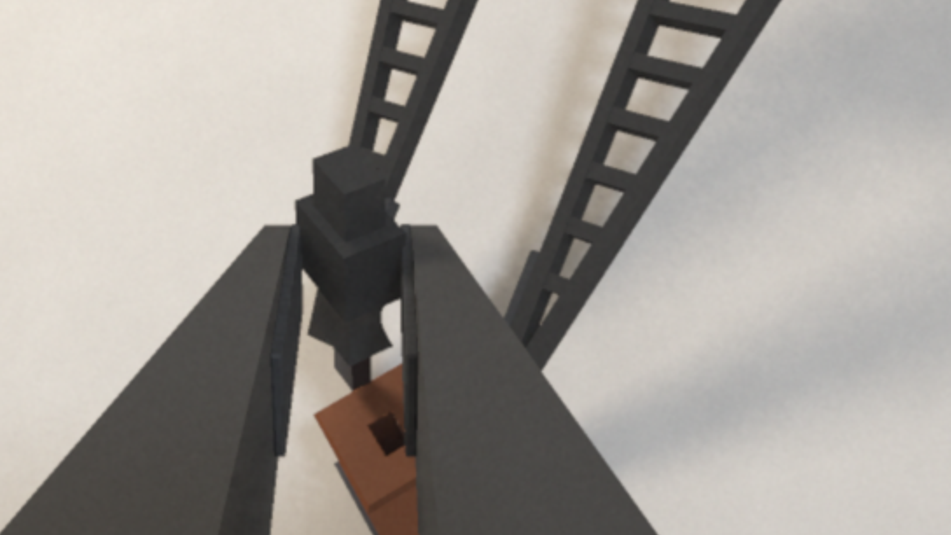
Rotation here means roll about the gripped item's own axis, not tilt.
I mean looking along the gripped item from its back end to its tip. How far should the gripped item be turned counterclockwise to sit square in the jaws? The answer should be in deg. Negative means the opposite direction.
-31.2
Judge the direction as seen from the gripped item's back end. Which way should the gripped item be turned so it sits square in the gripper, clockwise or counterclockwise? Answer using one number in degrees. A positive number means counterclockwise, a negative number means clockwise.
-31.2
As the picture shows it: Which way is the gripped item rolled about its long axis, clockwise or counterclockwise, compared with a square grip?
counterclockwise
